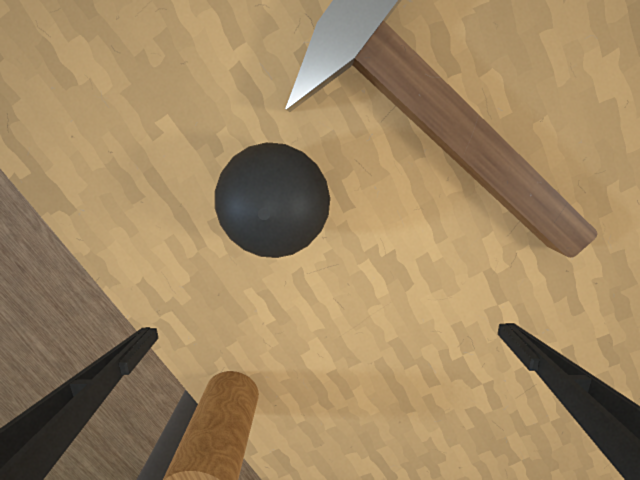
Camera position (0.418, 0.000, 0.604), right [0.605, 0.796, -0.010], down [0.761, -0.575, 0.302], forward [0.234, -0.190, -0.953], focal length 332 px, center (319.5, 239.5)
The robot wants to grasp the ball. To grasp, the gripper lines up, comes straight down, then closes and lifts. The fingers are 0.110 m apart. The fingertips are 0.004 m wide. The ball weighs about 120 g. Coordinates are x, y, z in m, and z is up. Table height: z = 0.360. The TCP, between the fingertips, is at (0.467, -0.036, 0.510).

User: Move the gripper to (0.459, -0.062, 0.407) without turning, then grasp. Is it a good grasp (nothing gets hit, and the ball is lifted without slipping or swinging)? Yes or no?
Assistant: No

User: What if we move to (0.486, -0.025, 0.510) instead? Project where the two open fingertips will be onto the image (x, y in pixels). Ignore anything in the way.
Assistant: (221, 355) and (553, 352)

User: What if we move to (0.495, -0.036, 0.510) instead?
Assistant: (217, 389) and (537, 386)
